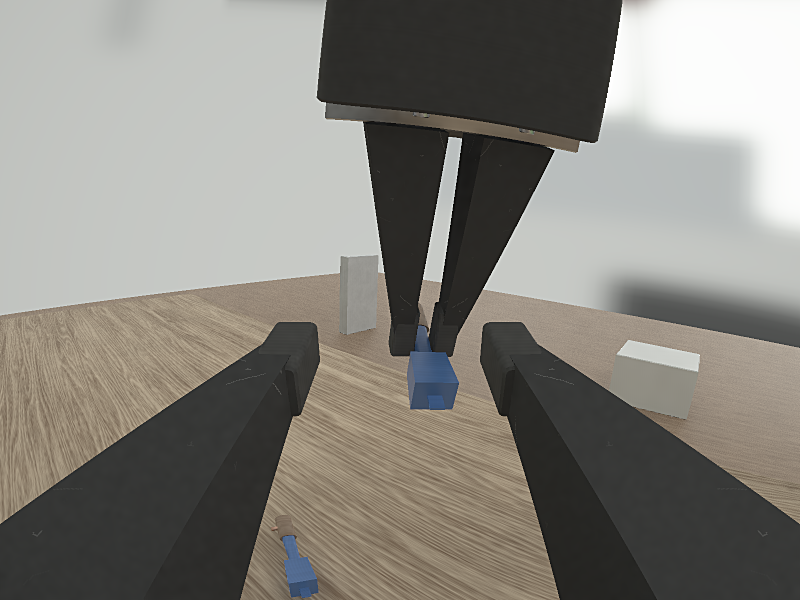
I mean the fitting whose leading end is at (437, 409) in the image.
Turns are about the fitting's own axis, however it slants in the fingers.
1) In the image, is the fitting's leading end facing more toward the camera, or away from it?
toward
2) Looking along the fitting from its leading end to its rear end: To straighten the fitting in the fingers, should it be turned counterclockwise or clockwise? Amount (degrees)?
0.0 degrees
